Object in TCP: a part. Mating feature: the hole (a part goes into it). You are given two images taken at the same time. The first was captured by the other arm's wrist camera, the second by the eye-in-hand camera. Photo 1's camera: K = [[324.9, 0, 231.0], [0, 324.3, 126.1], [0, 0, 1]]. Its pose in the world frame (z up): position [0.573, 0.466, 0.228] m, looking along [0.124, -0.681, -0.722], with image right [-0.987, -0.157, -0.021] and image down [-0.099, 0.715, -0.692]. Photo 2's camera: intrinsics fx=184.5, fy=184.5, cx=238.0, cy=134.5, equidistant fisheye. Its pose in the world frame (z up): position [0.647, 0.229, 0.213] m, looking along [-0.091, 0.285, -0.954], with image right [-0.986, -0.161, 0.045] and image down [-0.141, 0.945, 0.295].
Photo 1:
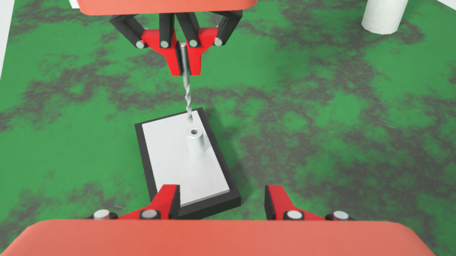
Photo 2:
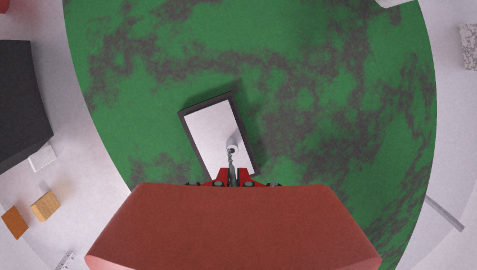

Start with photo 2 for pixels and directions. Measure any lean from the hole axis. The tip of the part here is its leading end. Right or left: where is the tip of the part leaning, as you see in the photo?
left
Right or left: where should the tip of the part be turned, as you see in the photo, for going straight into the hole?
right
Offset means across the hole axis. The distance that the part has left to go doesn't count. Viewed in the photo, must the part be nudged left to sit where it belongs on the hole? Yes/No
No
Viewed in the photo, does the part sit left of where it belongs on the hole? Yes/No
Yes
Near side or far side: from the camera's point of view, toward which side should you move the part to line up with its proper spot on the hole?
Far side
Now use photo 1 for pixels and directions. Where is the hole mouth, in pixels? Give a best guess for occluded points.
[194, 131]
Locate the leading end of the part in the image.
[190, 121]
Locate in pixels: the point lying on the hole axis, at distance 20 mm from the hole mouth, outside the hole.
[191, 113]
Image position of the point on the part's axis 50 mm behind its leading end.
[185, 69]
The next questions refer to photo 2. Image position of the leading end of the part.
[229, 149]
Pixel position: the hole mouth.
[232, 150]
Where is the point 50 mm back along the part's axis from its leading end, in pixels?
[232, 175]
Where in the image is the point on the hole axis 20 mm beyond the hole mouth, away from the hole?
[232, 159]
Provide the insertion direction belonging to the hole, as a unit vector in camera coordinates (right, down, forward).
[-0.05, -0.30, 0.95]
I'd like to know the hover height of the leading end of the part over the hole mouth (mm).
7.0 mm
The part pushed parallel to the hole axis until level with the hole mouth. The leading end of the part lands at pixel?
[229, 147]
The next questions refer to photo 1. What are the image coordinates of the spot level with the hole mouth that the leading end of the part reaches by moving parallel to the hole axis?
[191, 128]
